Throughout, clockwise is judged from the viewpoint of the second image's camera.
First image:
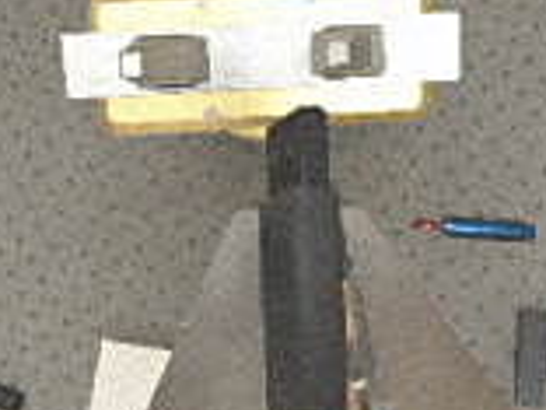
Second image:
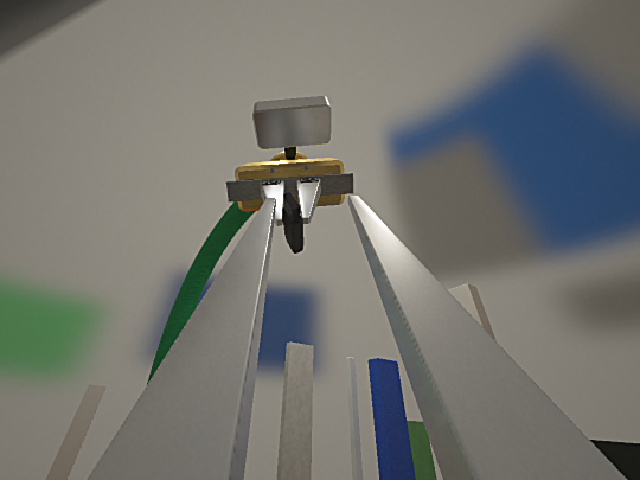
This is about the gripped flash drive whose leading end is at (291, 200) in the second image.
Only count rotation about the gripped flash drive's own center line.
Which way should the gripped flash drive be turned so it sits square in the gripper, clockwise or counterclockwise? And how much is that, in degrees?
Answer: 23° clockwise
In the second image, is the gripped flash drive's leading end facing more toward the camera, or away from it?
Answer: Toward
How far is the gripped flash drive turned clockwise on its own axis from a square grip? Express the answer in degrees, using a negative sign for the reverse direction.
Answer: -23
